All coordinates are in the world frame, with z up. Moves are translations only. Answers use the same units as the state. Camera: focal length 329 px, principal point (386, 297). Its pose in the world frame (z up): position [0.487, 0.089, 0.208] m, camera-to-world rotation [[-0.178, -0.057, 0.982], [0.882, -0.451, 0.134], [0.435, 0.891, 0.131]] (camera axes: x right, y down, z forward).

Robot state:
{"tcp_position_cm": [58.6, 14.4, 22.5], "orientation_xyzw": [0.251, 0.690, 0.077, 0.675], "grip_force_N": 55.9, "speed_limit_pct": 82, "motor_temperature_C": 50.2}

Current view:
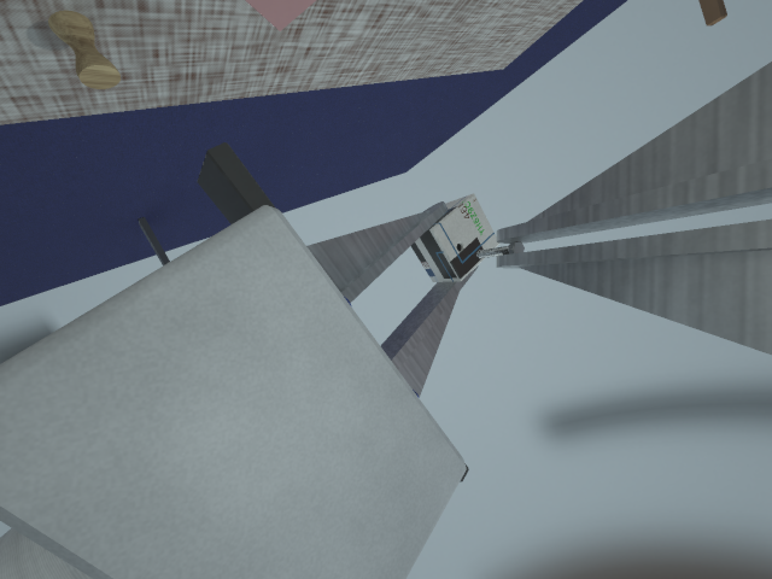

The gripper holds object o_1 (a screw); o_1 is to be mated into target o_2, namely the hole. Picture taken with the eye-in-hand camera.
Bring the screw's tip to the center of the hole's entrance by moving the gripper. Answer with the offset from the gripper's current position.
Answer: [0.8, -0.2, -0.5]
